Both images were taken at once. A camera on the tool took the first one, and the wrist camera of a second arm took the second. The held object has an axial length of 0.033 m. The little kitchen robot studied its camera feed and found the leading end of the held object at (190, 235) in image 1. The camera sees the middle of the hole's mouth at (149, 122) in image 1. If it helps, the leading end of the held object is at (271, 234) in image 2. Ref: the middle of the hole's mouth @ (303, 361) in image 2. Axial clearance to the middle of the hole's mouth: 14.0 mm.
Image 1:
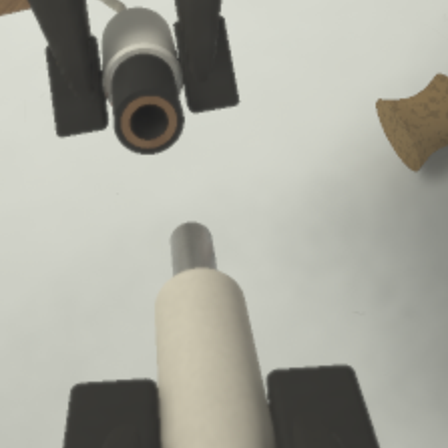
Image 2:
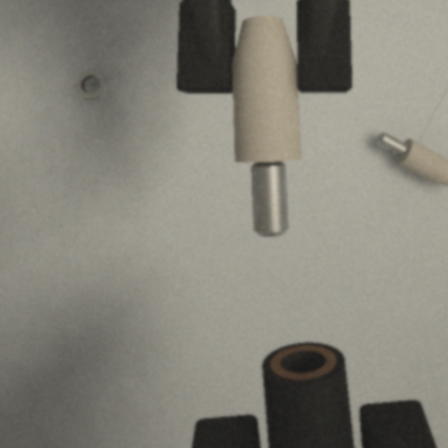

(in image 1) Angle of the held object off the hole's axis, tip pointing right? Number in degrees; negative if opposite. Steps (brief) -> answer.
Tip at (190, 235)
20 mm back along its center line: (210, 384)
If it were straight, that would be at (219, 379)
The difference has a component of 9.6 px left
At about 9.96 px/mm, that's 9.6 / 9.96 = 1.0 mm
Its back end leans asin(1.0 / 20) = 3° that way, so its tip points right
Answer: +3
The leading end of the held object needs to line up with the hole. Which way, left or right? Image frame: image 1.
left
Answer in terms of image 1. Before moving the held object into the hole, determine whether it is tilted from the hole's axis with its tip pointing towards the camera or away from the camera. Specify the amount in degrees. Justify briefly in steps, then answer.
If it were straight, the held object would be seen about 40° from end-on
It's seen about 41° from end-on
Its back end leans 41 - 40 = 1° away from the camera, so its tip points towards the camera
Answer: towards, 1 deg
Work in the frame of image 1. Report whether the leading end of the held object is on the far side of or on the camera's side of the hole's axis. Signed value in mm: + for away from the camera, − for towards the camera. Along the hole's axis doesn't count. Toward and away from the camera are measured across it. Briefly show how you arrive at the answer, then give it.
Image 1: tip at (190, 235), hole at (149, 122)
Image 2: tip at (271, 234), hole at (303, 361)
Let g be the gap along the axis, d the offset away from image 1's camera, and s the offset to the right in image 1
s ≈ 2.9 mm
In image 1 it looks 14.6 mm out along the axis: 0.52 g + 0.86 d - 0.02 s = 14.6
In image 2 it looks 16.3 mm out along the axis: 0.91 g + 0.41 d - 0.01 s = 16.3
Solving: g = 14.1 mm, d = 8.5 mm
Answer: +8.5
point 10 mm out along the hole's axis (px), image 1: (155, 162)
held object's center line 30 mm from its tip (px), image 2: (263, 41)
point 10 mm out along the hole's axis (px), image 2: (295, 278)
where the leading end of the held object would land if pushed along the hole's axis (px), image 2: (279, 334)
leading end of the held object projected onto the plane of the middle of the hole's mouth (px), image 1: (177, 169)
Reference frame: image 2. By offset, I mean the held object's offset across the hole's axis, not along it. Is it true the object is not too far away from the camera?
No
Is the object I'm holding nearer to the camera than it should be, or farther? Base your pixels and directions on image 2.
It's farther than it should be.
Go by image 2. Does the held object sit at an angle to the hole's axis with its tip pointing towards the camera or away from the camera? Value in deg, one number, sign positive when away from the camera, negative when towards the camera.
-1
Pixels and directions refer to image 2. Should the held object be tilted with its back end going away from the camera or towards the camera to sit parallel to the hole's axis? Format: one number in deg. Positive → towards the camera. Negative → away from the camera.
+1
